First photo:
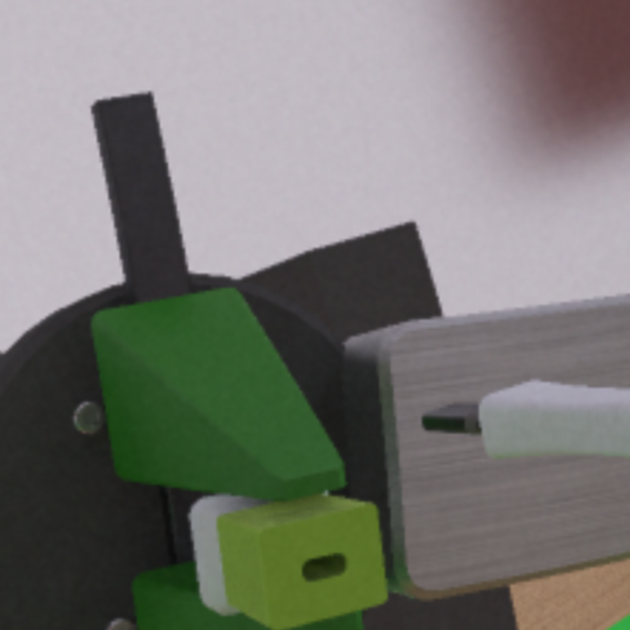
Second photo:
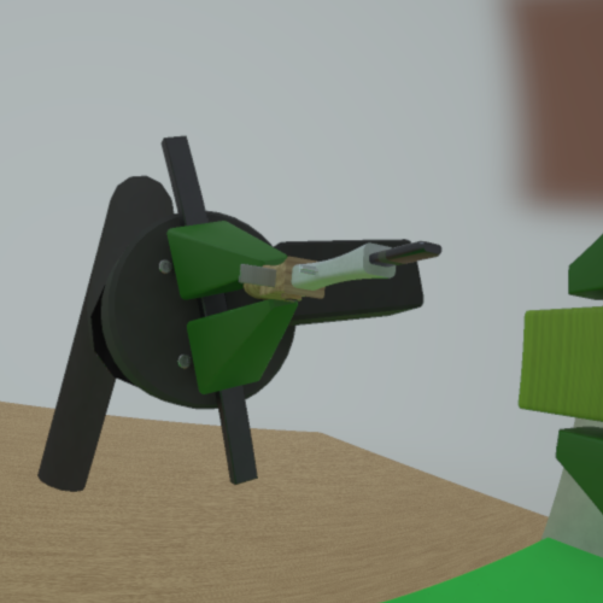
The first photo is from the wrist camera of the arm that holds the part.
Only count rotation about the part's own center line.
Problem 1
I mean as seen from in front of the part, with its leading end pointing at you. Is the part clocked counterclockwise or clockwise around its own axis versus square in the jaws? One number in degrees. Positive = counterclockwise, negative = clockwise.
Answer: -18
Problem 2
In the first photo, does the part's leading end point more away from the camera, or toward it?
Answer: away
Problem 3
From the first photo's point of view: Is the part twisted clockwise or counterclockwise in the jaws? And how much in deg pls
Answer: 18° counterclockwise
